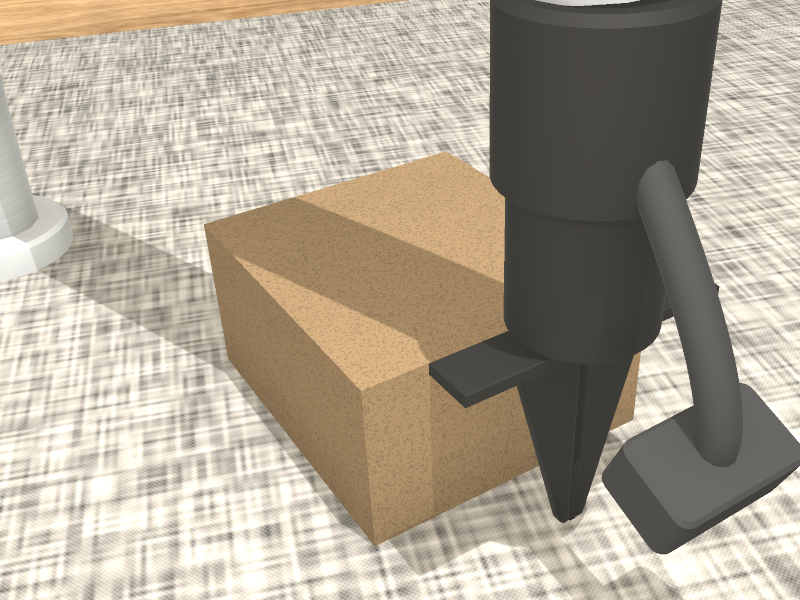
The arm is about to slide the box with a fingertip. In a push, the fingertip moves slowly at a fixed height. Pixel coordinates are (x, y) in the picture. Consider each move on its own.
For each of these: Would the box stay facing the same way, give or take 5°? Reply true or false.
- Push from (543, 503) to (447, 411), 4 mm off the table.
true
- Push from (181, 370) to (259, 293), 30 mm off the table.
false
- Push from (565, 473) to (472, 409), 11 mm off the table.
true
